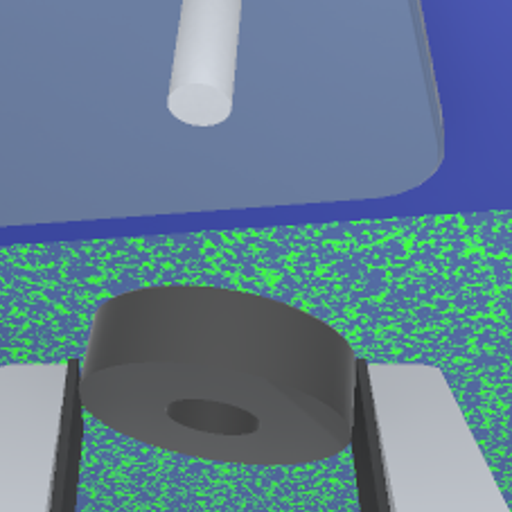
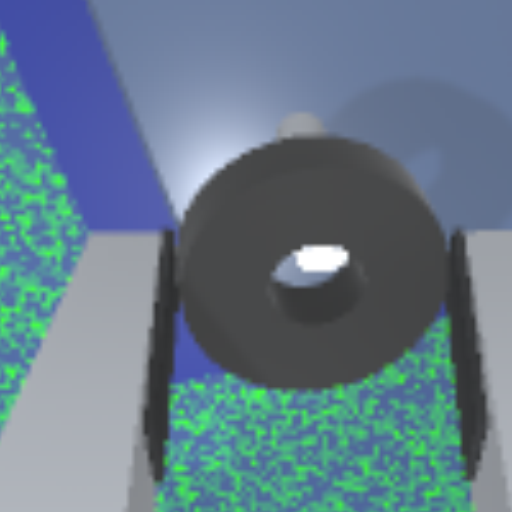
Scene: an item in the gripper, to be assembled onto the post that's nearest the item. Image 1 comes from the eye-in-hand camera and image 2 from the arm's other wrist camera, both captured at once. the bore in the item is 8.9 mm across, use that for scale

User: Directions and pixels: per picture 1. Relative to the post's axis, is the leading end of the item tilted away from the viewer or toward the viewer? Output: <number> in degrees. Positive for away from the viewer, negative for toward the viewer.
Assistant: -8
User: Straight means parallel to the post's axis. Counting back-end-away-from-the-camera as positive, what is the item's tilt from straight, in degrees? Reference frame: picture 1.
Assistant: 8 degrees
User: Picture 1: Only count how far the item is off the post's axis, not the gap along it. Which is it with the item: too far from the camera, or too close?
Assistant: Too far from the camera, 14 mm.
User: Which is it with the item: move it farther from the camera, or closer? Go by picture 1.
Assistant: Move it closer to the camera, 14 mm.
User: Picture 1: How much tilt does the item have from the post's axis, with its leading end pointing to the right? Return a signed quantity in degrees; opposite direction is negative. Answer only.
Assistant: 3
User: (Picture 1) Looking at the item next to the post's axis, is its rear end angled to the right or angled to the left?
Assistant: Left
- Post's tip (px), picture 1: (199, 105)
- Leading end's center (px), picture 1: (222, 342)
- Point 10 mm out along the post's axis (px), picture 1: (189, 189)
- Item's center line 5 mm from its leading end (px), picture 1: (215, 396)
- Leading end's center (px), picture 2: (305, 248)
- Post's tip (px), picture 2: (322, 251)
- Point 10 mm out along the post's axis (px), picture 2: (333, 308)
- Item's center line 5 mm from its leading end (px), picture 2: (314, 275)
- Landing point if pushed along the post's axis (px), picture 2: (289, 152)
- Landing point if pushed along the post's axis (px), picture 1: (235, 196)
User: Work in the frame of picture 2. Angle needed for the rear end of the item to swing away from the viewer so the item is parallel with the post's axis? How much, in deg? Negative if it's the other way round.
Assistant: 7
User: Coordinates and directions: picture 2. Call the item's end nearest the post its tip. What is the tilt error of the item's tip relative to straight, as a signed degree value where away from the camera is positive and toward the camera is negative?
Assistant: +7°
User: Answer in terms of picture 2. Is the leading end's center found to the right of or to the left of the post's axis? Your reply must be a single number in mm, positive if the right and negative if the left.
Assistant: -2
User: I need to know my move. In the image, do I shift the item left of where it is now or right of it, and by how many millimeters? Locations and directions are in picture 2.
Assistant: Right of it, 2 mm
